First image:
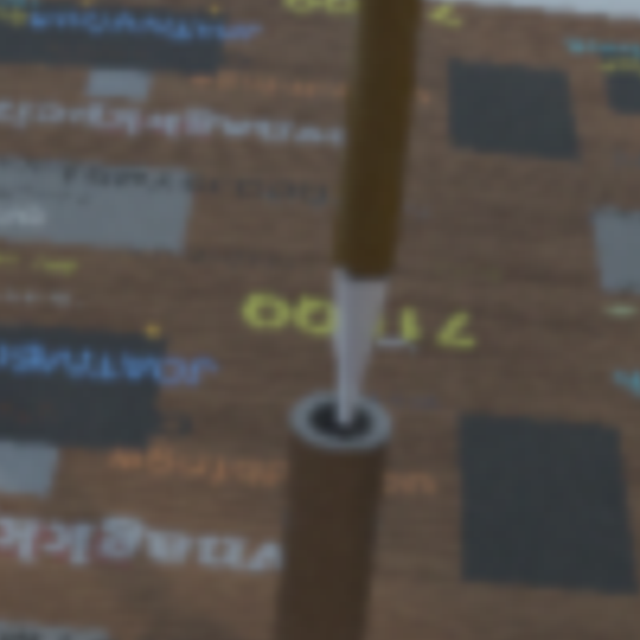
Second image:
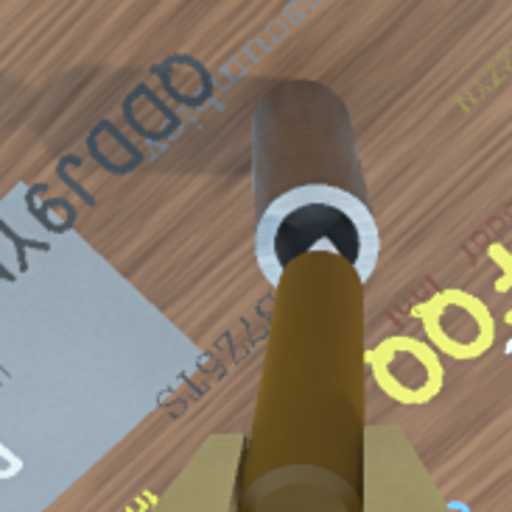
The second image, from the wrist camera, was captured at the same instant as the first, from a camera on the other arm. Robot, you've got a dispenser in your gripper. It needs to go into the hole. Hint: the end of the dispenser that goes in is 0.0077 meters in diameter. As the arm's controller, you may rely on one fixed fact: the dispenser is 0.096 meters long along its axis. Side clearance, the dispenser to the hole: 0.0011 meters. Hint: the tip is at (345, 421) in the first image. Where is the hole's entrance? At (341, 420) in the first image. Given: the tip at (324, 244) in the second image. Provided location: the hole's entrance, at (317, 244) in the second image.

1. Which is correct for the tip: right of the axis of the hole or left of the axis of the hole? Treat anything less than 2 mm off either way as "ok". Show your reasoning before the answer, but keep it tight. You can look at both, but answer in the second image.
Tip at (324, 244), hole at (317, 244)
Gap along the axis ≈ 0.2 mm
Pushed straight in, it lands at (324, 243)
Its miss has a component of 6.8 px right
Scale that way ≈ 8.73 px/mm
Offset = 6.8 / 8.73 = 0.8 mm
Answer: ok

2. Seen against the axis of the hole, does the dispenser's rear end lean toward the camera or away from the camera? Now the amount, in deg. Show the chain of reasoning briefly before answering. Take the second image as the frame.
If it were straight, the dispenser would be seen about 16° from end-on
It's seen about 12° from end-on
Its rear end leans 16 - 12 = 4° toward the camera, so its tip points away from the camera
Answer: toward, 4 deg

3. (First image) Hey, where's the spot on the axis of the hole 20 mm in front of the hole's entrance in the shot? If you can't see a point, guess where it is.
(353, 298)

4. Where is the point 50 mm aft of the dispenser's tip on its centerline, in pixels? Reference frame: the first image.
(381, 86)

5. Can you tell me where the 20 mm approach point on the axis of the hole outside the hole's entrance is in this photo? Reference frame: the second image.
(324, 296)

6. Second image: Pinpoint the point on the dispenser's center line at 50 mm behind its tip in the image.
(315, 355)

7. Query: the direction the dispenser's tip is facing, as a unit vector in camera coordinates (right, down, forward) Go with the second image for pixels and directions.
[-0.08, -0.30, 0.95]

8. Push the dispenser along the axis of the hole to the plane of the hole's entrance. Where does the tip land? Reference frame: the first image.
(345, 422)

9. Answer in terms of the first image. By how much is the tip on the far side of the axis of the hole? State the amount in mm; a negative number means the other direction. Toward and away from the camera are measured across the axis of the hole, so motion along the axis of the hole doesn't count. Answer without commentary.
-0.5
